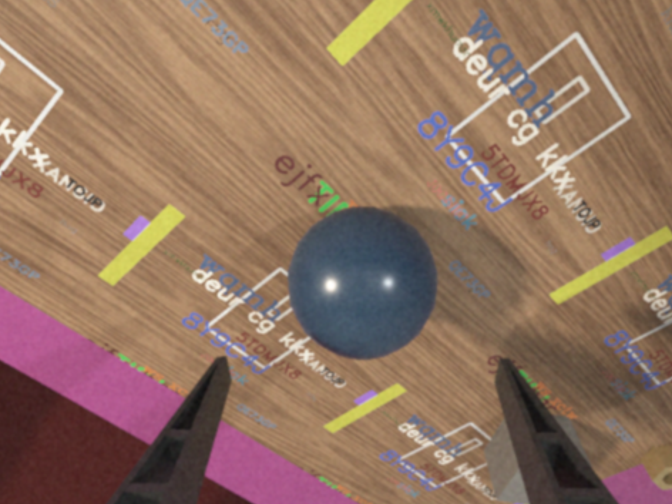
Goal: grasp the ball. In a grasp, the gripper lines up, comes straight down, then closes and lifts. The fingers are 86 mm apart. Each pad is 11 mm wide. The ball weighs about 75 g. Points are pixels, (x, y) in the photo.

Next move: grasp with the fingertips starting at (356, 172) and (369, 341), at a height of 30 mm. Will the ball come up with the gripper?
Yes
